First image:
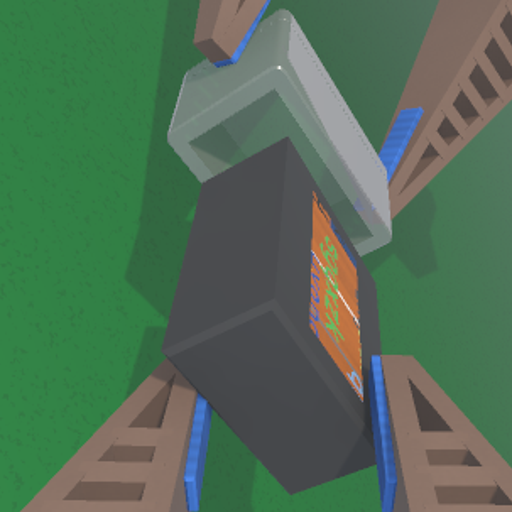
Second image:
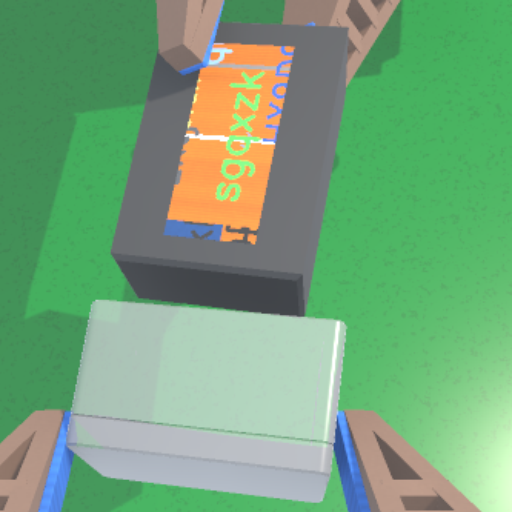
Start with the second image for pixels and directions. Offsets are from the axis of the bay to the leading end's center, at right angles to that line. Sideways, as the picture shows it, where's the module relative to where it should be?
Too far left

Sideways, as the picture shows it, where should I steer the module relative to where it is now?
Further right

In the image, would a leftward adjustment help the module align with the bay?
No

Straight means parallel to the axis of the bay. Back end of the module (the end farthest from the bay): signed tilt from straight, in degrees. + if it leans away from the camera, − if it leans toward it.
-3°

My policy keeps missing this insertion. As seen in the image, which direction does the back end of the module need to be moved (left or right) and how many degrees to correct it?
Left, 3 degrees

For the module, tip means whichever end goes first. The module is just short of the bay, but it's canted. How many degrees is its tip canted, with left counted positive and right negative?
+3°

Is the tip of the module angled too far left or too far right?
Too far left
